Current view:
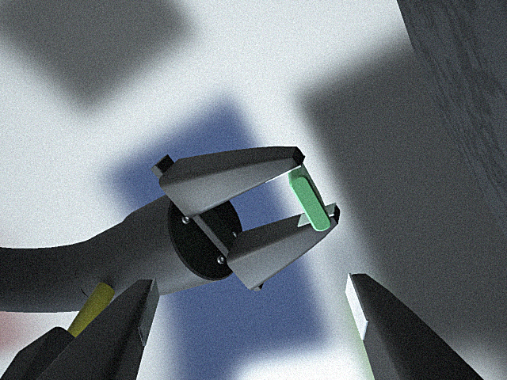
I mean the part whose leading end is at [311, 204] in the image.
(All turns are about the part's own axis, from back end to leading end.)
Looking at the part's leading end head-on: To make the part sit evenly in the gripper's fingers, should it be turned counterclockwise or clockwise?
counterclockwise

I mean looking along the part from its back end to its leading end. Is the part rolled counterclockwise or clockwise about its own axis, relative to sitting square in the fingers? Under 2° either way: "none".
counterclockwise

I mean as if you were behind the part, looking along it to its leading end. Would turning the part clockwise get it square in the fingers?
yes
